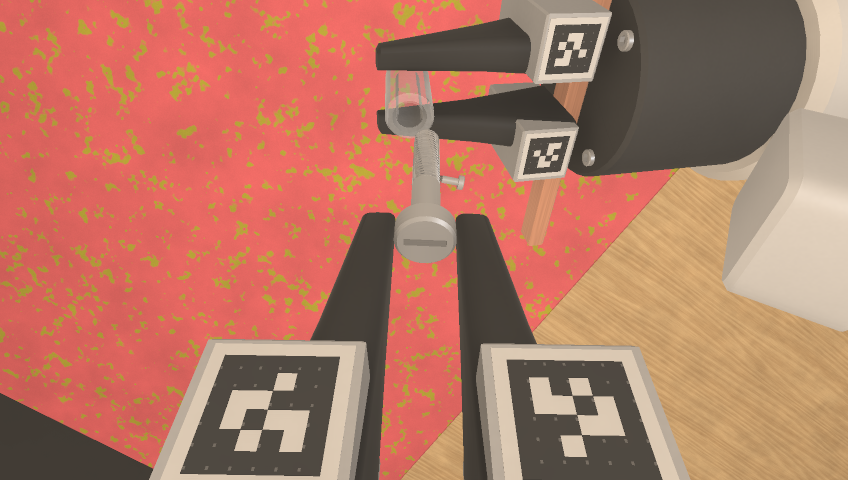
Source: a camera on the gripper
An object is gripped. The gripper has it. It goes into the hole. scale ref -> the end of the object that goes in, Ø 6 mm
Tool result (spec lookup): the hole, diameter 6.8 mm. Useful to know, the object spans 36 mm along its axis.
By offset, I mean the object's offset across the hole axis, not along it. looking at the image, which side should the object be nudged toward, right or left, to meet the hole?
left

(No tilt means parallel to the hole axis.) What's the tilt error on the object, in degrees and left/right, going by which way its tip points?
4° right

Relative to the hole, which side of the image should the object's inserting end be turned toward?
Left

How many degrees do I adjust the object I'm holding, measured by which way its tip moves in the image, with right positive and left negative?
-4°

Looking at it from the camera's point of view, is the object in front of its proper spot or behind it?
behind
